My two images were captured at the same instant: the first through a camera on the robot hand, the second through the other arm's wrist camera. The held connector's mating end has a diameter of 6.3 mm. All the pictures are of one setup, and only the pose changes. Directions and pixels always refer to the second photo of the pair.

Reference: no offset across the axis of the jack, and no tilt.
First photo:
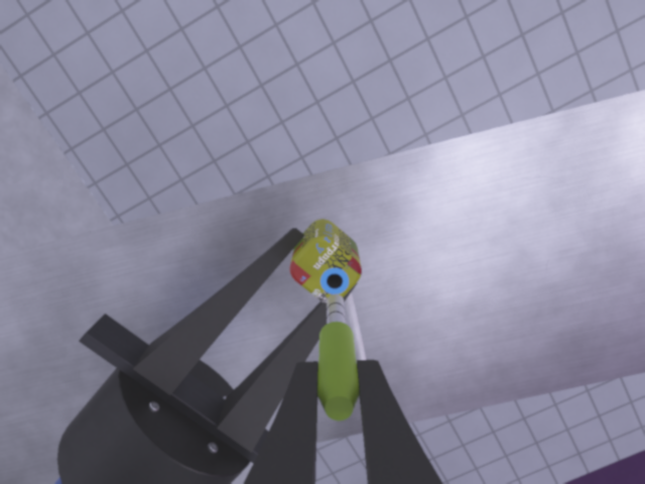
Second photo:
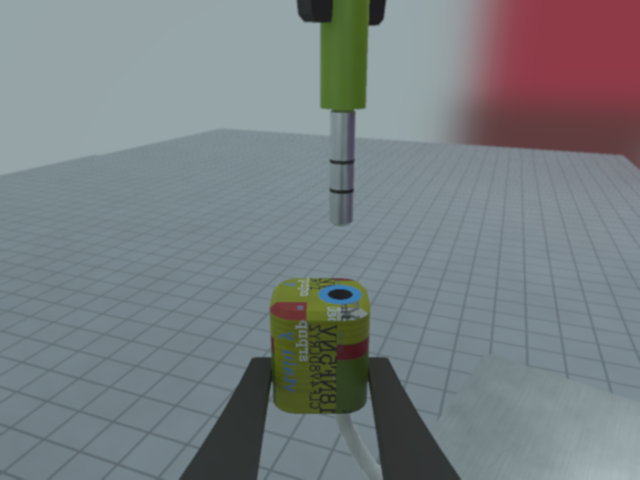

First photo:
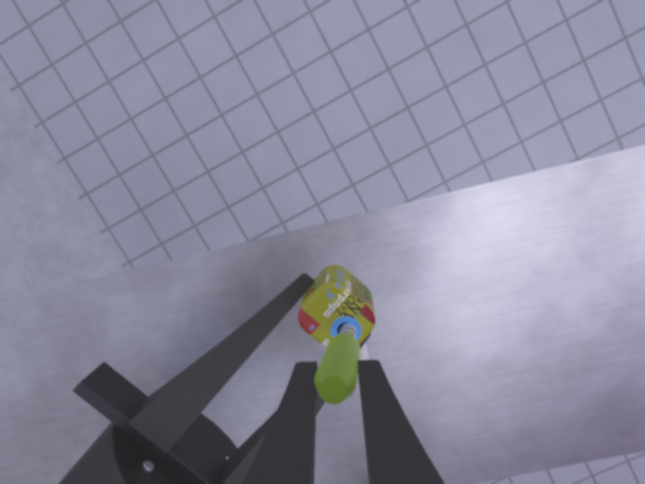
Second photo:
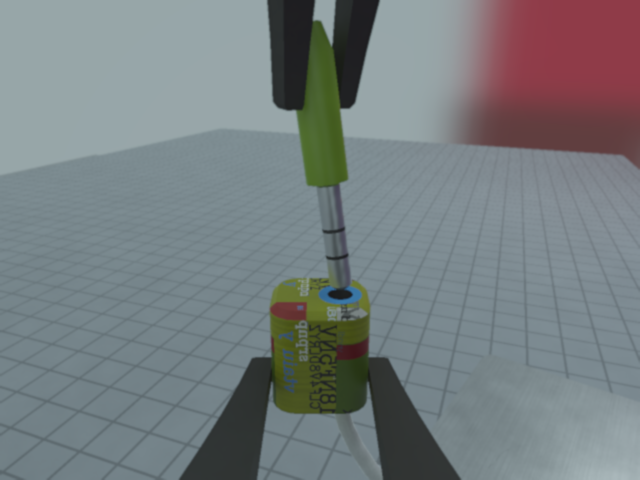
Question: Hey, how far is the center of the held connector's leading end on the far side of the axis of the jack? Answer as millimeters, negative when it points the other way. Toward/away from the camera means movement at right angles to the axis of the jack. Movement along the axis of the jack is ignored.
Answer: +1.4
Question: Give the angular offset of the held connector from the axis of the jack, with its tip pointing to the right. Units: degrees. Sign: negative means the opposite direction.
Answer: +8
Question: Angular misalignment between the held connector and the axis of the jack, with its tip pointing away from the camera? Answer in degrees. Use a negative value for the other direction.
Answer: -4
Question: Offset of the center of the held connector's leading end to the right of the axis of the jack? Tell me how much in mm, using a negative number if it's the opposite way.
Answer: +0.3
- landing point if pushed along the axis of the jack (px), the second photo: [341, 292]
